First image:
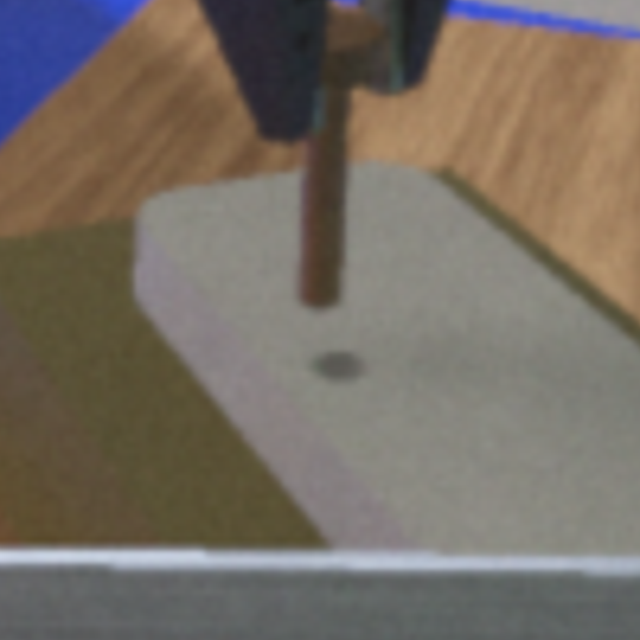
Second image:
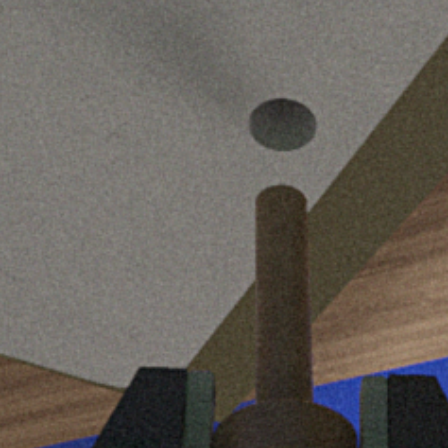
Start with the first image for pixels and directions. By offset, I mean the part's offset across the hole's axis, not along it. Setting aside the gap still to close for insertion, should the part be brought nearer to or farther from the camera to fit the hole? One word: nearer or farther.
nearer

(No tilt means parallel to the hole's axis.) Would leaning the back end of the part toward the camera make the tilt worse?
Yes

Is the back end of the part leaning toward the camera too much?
Yes

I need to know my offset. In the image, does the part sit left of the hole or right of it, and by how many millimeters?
Left of it, 3 mm

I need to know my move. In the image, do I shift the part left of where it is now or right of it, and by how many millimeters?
Right of it, 3 mm

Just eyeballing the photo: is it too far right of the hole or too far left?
It's too far left.
